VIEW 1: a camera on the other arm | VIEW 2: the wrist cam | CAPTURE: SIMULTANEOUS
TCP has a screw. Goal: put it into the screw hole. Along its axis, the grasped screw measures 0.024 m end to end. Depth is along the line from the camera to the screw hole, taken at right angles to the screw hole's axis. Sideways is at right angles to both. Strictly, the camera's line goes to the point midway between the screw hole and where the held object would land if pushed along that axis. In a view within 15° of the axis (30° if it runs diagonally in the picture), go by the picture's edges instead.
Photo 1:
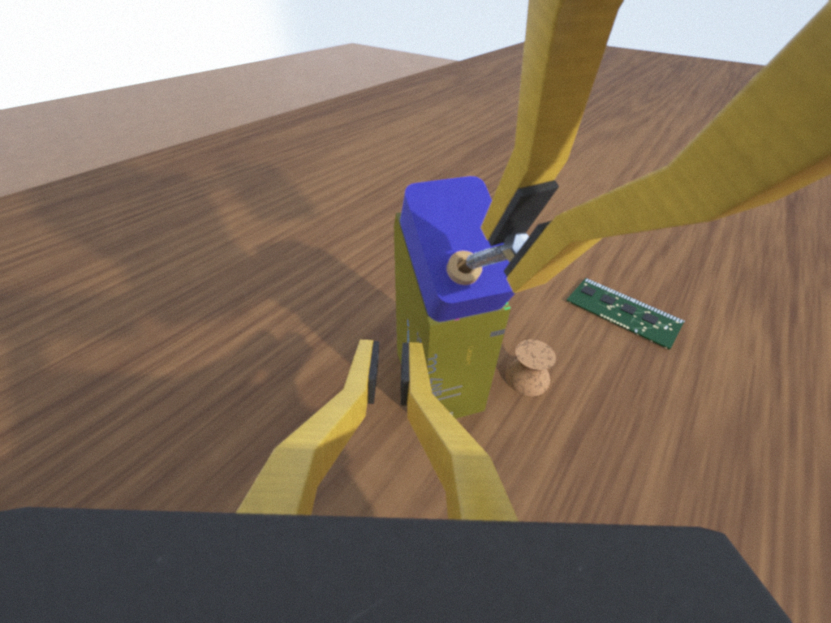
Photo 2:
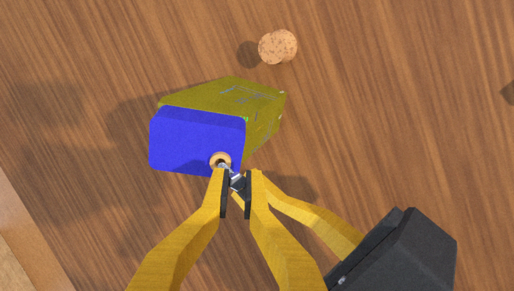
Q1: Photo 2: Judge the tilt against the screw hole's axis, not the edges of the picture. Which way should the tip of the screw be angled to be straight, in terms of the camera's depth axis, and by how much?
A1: Toward the camera, 15°
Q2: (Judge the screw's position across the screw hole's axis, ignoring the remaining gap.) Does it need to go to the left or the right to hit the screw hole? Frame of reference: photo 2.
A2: left
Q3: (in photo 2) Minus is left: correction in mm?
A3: -1.0 mm
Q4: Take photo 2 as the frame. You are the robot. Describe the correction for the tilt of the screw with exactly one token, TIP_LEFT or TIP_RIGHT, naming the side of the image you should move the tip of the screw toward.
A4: TIP_RIGHT
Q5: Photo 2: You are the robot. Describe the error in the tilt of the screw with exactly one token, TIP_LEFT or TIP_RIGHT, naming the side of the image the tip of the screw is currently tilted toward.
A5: TIP_LEFT
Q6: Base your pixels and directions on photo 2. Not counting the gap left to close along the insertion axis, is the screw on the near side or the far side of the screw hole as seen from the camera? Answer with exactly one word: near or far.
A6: near
